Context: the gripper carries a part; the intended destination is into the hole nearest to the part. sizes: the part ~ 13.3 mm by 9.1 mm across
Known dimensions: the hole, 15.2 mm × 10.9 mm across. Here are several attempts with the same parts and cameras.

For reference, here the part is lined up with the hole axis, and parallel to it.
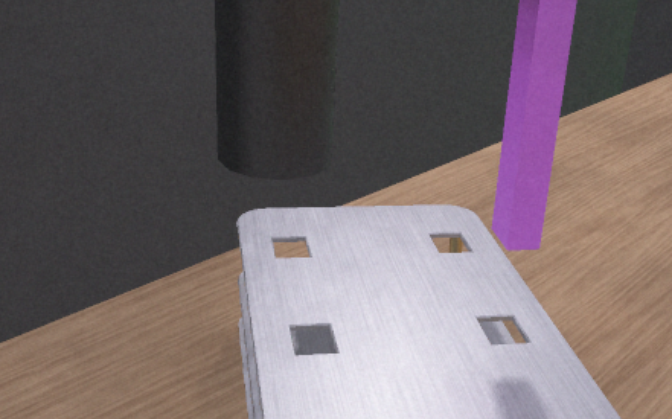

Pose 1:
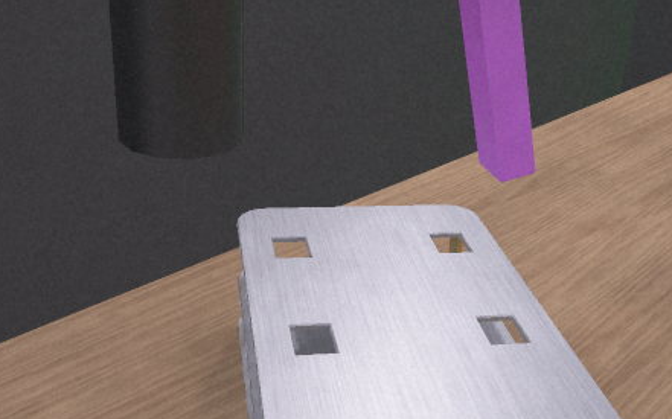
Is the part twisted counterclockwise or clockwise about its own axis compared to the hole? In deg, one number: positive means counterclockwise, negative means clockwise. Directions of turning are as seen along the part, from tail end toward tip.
5

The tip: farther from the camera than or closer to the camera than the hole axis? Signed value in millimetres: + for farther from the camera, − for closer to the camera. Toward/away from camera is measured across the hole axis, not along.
-14.3

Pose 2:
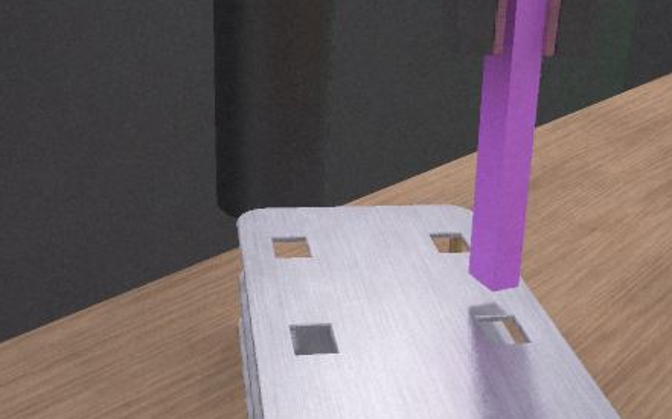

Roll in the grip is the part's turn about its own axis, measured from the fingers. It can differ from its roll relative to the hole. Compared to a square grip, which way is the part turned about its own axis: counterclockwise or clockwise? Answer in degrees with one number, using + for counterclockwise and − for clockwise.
14

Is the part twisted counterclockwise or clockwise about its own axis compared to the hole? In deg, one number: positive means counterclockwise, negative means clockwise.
14

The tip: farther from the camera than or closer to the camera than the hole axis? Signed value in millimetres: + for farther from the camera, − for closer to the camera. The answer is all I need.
15.0

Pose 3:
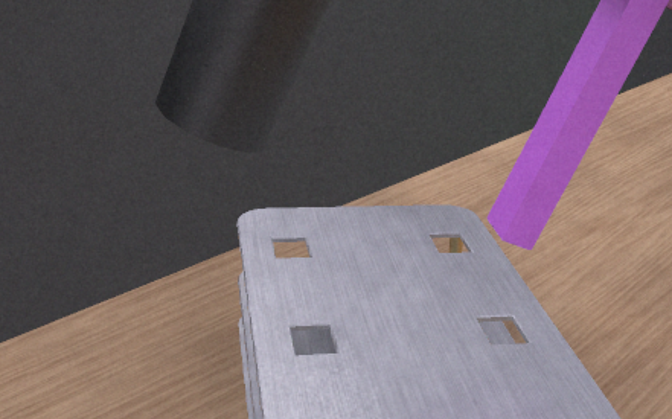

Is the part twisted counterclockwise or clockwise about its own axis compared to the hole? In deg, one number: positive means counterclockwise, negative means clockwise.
0

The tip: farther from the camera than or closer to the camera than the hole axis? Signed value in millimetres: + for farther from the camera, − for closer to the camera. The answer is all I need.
-4.0

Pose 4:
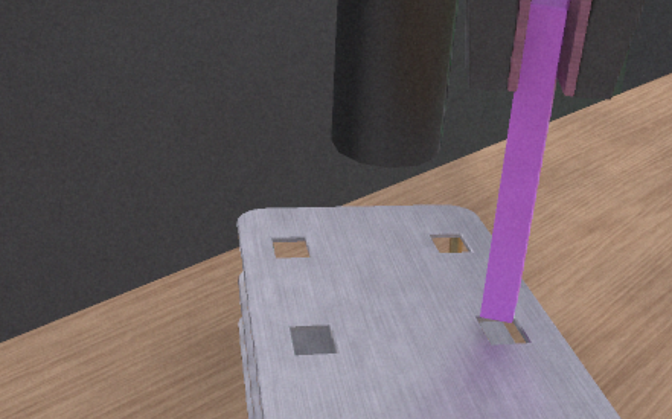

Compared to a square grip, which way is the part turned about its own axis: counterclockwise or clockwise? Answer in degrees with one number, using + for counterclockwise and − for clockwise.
-13

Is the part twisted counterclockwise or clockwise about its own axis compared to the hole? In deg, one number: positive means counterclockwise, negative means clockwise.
-25

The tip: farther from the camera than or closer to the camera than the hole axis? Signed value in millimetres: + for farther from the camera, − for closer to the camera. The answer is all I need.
4.6

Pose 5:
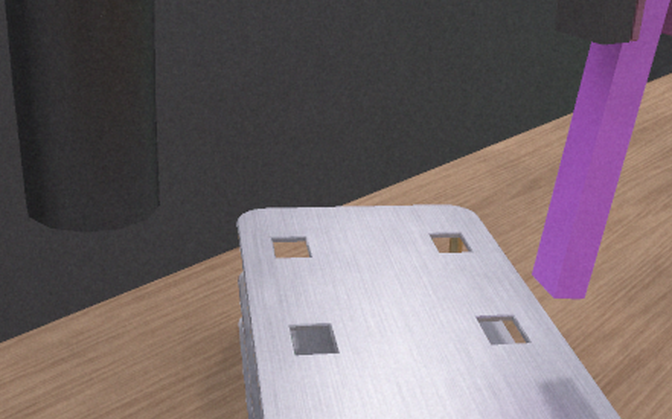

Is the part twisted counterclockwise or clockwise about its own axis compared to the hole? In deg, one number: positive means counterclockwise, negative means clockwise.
5

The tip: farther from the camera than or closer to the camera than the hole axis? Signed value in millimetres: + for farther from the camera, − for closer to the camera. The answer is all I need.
-6.9

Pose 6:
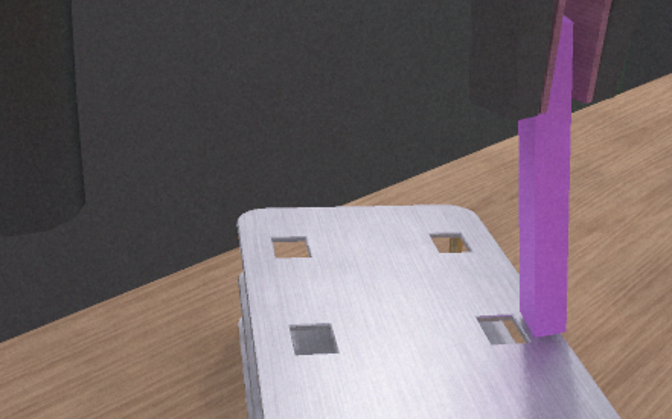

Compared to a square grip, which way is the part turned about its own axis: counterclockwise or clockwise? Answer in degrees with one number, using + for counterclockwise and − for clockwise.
-28

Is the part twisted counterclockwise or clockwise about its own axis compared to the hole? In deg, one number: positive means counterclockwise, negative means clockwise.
-1

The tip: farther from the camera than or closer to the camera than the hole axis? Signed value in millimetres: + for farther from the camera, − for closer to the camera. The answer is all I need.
4.9

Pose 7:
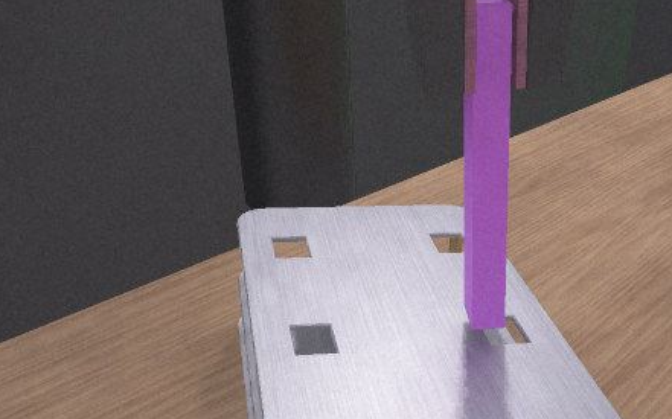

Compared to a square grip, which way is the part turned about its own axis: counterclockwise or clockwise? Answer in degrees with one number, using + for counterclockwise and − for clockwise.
-4

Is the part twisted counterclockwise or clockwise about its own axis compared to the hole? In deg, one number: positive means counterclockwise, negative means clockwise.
-7
